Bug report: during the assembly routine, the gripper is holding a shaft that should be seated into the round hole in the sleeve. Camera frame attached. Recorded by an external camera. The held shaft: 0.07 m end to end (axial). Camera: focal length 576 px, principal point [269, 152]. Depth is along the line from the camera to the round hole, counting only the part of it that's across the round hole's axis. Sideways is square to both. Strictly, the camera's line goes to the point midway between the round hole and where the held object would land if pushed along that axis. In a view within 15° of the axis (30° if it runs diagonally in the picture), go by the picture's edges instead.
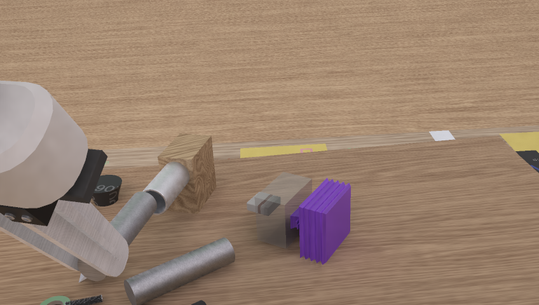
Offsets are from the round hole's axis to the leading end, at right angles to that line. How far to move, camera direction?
7 mm away from the camera.
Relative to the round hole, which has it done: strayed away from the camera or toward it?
toward
